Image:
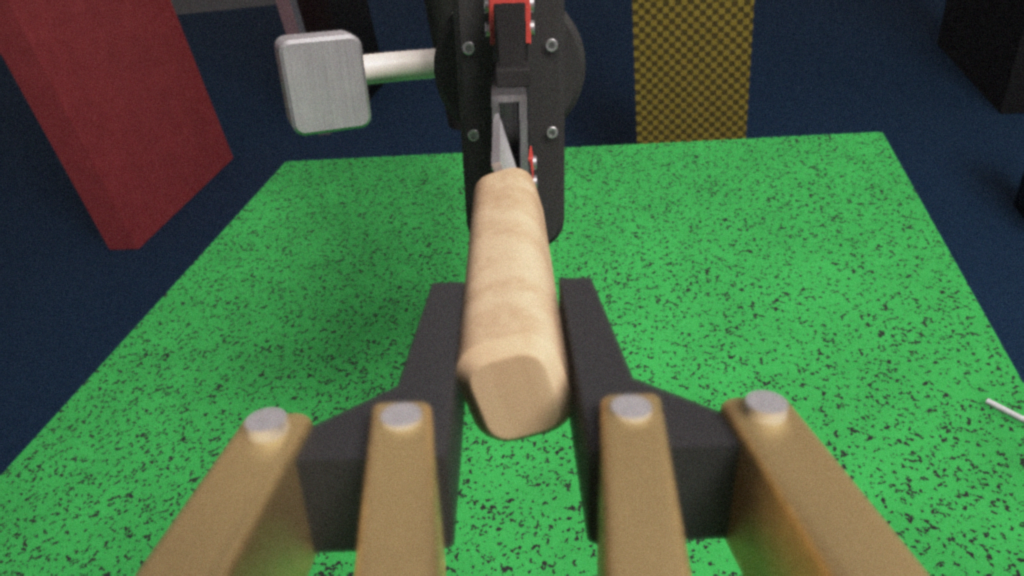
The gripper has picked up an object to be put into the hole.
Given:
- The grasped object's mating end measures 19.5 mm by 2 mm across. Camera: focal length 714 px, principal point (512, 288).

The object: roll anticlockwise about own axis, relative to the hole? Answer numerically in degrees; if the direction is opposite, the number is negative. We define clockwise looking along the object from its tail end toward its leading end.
16
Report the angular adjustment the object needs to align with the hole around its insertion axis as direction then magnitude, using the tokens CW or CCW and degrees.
CW 16
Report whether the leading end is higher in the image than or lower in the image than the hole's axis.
higher
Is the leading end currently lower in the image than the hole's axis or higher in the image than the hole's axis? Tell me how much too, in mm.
1.5 mm higher
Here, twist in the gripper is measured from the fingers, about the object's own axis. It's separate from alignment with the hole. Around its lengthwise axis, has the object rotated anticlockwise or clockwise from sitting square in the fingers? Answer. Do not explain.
anticlockwise
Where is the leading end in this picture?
(506, 144)
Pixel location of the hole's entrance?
(510, 142)
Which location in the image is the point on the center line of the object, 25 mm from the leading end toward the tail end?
(507, 169)
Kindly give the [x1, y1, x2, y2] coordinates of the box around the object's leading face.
[495, 113, 518, 174]
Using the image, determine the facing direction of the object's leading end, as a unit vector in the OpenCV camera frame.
[-0.02, -0.45, 0.89]
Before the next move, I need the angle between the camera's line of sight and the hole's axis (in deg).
15
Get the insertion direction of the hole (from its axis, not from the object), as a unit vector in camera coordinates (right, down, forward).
[-0.02, -0.45, 0.89]
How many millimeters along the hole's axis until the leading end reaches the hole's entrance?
Hard to tell when looking along the axis: about 0 to 22 mm. A look from the side would settle it.
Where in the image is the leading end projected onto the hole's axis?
(510, 149)
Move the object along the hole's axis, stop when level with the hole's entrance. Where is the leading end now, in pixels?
(506, 137)
